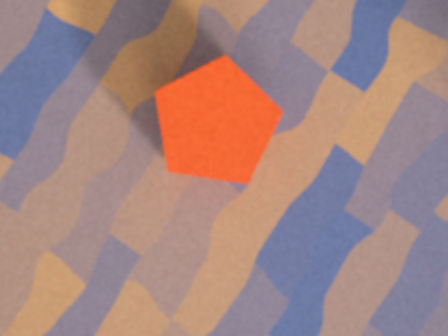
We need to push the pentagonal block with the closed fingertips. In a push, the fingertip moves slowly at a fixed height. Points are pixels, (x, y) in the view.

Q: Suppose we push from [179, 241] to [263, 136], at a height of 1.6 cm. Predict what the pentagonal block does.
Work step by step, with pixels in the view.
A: In the view, it goes mostly up.
The center of mass is at [212, 120].
The push's line passes right of the center of mass.
Pushing up, right of the center of mass, turns it counterclockwise.
Answer: It slides, and turns counterclockwise by about 50° (seen from above).
